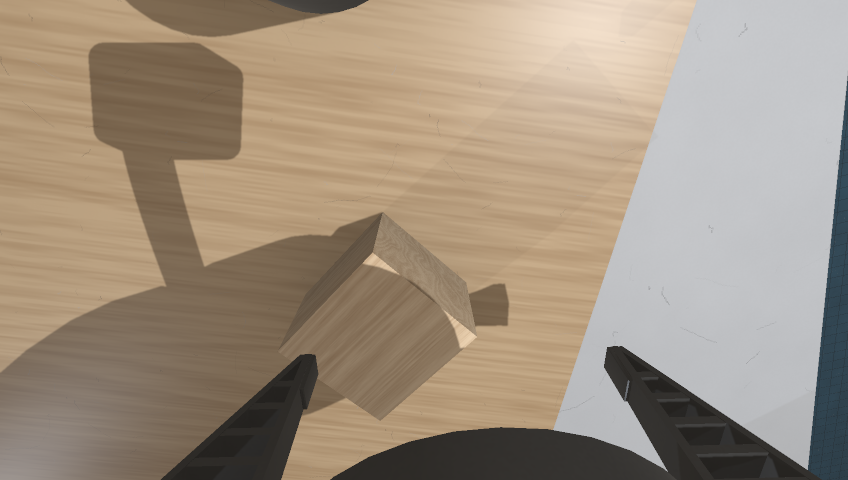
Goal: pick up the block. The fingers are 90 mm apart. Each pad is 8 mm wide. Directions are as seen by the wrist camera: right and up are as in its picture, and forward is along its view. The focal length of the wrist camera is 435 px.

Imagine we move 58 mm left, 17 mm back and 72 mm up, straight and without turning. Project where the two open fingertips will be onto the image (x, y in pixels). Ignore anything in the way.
(89, 120) and (417, 111)

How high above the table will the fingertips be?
51 mm

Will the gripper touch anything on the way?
No

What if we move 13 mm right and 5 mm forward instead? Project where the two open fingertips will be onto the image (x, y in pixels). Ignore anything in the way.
(362, 359) and (640, 352)

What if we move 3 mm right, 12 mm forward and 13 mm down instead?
(333, 393) and (598, 386)

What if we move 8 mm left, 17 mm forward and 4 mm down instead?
(305, 362) and (562, 356)

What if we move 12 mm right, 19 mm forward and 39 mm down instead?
(362, 458) and (616, 452)
